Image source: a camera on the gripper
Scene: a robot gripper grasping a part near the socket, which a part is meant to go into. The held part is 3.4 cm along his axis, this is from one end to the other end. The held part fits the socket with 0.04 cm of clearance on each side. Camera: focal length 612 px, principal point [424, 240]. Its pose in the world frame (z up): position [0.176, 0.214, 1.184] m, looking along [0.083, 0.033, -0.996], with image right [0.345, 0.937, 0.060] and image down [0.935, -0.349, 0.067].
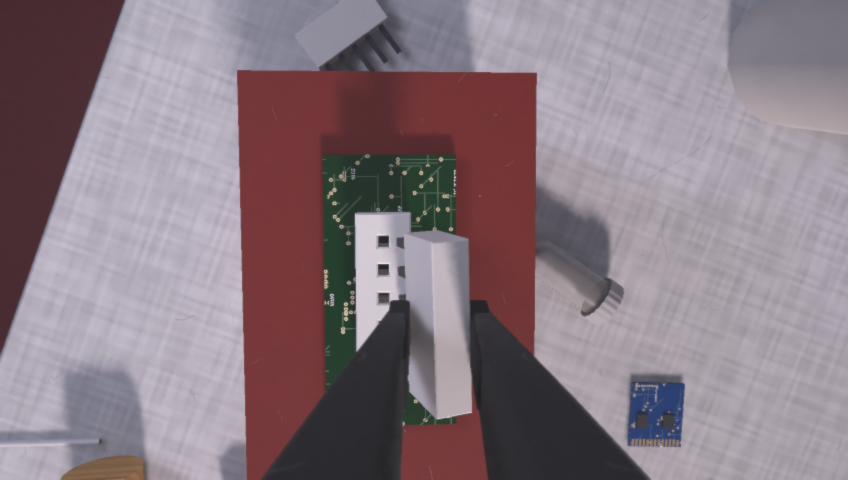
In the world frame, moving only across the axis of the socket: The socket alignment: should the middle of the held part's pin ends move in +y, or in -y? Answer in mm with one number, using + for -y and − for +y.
5
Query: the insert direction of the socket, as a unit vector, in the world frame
[0.00, 0.00, -1.00]
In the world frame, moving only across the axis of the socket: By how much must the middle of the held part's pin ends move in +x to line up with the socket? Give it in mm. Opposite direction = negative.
-2
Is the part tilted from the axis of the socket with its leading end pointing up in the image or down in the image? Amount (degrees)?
3° up
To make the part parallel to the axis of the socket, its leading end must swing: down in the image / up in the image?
down
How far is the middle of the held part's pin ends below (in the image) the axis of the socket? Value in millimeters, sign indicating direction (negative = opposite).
0
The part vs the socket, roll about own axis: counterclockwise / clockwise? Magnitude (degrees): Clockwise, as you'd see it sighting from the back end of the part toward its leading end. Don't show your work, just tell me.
2° counterclockwise
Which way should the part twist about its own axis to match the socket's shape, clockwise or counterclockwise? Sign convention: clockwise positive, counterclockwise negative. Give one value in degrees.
2
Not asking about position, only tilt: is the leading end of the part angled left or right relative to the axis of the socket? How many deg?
18° left
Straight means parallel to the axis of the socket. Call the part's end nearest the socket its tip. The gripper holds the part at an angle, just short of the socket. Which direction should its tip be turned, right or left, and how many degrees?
Right, 18 degrees
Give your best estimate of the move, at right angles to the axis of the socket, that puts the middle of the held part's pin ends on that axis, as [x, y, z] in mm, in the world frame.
[-1.7, -5.0, 0.0]
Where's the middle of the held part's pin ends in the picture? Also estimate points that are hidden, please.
[402, 298]
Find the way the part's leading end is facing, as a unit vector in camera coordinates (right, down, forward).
[-0.36, -0.12, 0.92]
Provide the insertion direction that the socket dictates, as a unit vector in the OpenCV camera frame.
[-0.06, -0.07, 1.00]
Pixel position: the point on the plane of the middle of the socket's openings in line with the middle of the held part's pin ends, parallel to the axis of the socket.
[402, 297]
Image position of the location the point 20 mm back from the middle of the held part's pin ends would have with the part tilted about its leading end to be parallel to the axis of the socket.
[404, 311]
